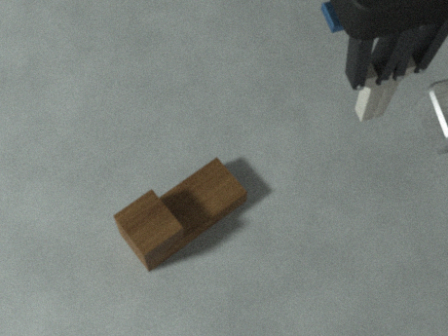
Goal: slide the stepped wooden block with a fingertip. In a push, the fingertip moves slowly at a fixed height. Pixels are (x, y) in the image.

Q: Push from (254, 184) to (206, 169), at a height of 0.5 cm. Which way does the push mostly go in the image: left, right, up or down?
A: left

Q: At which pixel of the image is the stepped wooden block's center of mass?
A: (173, 217)

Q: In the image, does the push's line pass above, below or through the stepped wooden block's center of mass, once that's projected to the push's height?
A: Above it

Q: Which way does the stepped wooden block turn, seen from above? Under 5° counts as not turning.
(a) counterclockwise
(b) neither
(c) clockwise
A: a
